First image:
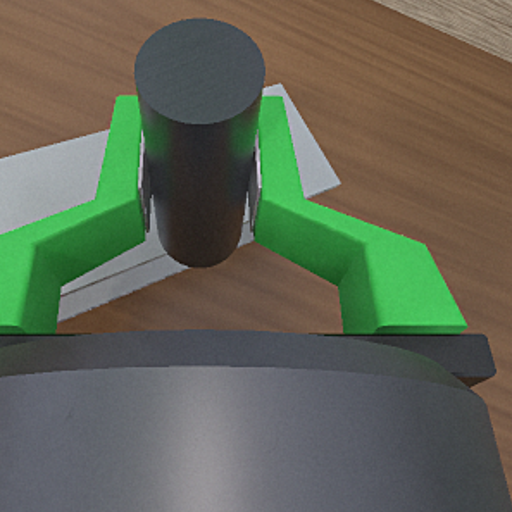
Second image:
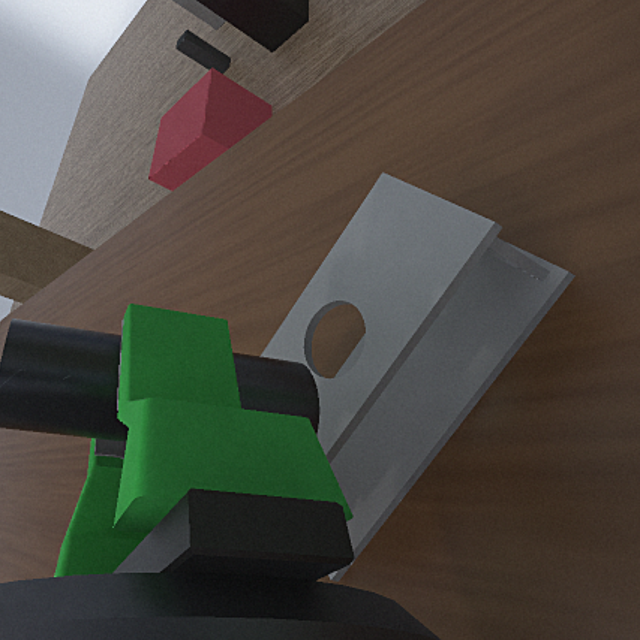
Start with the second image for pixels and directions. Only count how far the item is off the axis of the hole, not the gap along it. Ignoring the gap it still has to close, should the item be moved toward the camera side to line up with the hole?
No

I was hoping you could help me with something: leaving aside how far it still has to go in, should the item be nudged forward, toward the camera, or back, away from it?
back

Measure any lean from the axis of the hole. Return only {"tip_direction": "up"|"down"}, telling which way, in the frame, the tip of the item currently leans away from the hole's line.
{"tip_direction": "up"}

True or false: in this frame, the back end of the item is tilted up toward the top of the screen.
False

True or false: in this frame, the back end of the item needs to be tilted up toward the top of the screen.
True

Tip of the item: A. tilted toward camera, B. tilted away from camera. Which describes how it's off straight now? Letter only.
A

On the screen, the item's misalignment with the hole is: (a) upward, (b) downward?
(b) downward

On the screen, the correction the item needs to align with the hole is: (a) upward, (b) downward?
(a) upward
